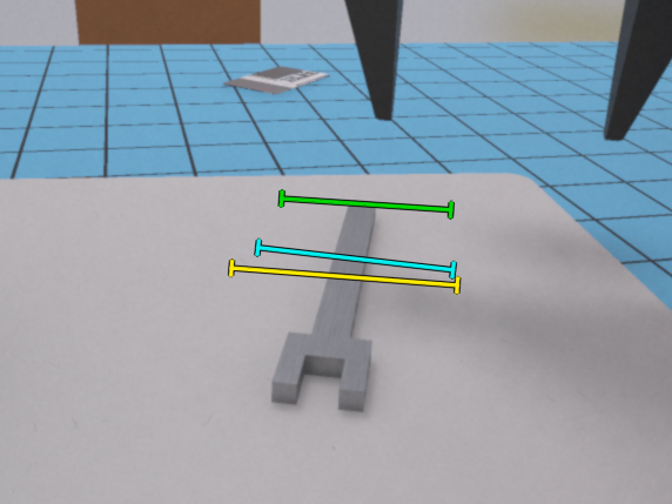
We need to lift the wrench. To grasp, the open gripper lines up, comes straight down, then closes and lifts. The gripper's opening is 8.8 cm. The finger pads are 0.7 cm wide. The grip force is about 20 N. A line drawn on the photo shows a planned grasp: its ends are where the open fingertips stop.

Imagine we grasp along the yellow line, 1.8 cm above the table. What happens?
The fingers miss it, and close on air.
